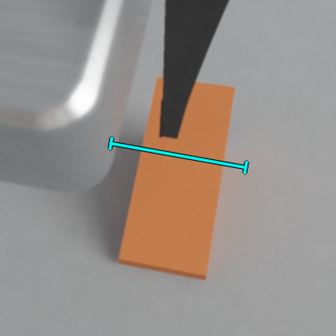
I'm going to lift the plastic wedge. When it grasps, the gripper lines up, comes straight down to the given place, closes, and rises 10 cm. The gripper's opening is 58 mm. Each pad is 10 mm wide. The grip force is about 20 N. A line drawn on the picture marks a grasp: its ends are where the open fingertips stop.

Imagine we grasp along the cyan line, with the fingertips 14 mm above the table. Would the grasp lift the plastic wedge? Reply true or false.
true
